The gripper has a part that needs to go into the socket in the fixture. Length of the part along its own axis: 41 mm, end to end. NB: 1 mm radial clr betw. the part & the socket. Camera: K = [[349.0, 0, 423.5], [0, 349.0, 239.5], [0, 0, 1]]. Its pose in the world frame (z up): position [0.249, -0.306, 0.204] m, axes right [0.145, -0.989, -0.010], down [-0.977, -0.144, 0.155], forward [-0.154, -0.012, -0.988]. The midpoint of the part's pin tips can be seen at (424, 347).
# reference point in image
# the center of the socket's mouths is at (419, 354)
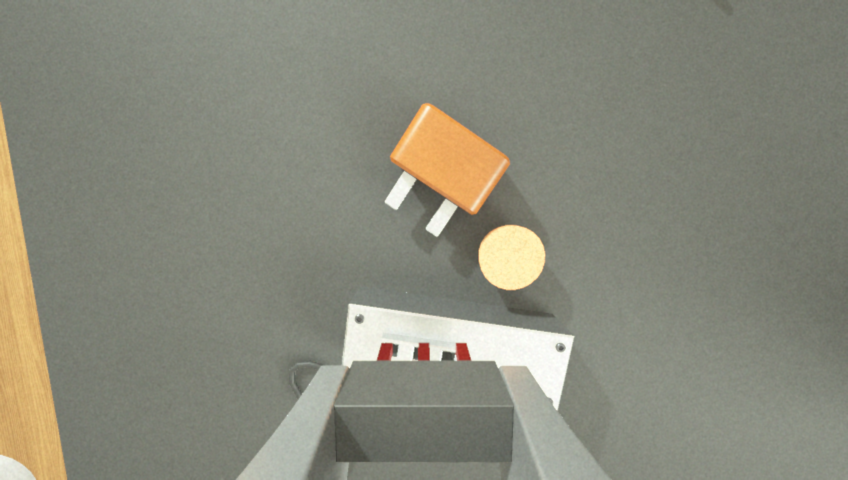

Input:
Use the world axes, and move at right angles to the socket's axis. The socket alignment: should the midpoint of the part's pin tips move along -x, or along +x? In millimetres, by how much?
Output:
17.9 mm -x
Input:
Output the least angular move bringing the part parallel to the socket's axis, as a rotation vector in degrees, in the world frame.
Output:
[0, -1, 0]
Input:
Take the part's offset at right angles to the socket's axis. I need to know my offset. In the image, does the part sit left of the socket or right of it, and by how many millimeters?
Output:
Right of it, 1.5 mm
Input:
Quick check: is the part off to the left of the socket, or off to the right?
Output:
It's off to the right.
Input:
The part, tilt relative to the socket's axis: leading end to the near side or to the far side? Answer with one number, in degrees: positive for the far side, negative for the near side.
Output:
+1
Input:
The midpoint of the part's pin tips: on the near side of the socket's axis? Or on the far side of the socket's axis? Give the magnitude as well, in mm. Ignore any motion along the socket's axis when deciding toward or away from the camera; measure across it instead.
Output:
17.9 mm to the near side
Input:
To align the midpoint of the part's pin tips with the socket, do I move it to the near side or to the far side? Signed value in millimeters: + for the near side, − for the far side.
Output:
-17.9
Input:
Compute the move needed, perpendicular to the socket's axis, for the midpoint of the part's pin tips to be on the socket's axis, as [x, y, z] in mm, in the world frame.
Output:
[-17.9, -0.5, 0.0]
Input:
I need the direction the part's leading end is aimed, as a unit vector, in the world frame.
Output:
[-0.02, 0.01, -1.00]
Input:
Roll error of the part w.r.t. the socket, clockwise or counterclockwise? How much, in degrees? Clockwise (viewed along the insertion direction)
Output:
8° counterclockwise
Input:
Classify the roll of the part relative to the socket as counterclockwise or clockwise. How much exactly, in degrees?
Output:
8° counterclockwise
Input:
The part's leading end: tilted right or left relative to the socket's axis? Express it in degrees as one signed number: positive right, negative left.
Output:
-1
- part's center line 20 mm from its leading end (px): (424, 380)
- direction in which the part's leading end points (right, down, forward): [0.00, -0.13, 0.99]
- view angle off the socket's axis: 27°
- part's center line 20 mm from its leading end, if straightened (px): (423, 381)
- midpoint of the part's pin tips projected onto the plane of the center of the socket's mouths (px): (424, 314)
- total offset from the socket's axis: 17.9 mm
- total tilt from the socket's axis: 1°
